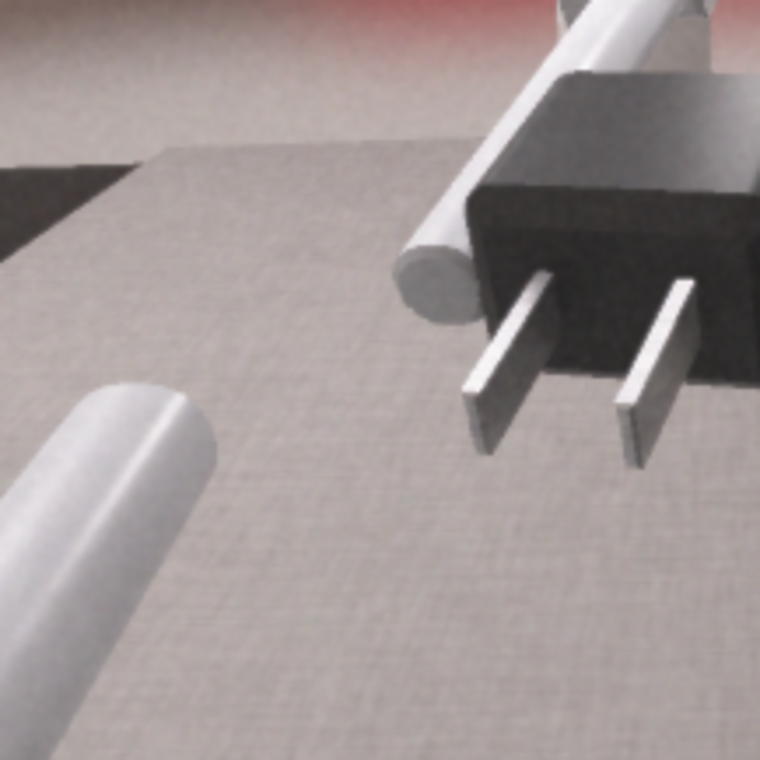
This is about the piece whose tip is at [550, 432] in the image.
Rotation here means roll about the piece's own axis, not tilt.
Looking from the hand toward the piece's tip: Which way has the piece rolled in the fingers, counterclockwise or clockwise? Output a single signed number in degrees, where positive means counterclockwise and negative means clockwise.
10
